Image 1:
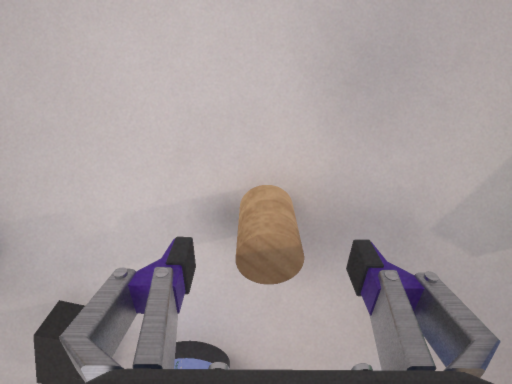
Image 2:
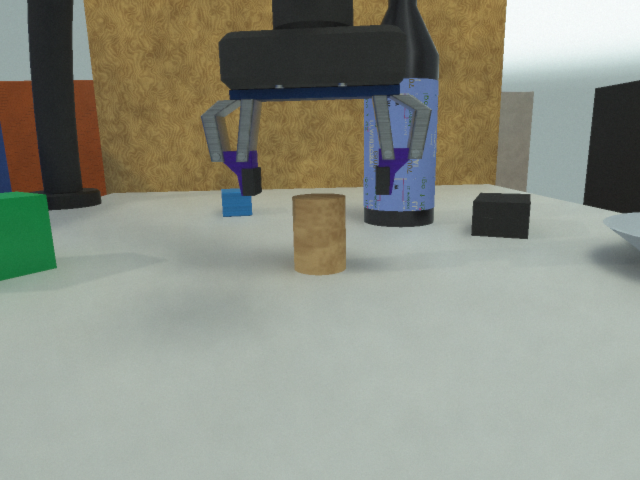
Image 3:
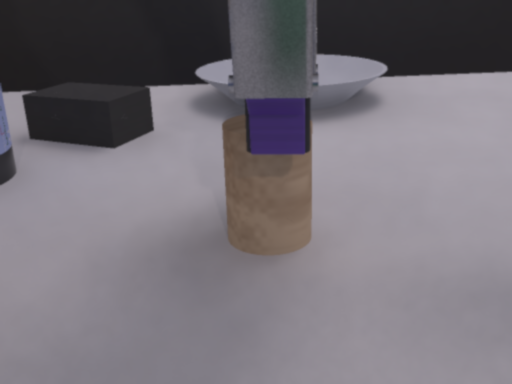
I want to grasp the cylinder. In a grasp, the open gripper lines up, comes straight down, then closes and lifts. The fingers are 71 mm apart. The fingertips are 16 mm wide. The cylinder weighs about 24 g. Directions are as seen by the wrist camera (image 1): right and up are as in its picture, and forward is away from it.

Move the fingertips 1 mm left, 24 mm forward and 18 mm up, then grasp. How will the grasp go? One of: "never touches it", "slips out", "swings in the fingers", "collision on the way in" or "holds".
holds

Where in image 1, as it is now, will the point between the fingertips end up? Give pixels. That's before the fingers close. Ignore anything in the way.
(268, 211)

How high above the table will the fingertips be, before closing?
19 mm

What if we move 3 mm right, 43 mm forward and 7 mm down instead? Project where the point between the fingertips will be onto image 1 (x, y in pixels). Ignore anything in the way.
(273, 249)

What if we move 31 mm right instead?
(340, 252)

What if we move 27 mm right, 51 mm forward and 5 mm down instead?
(309, 242)
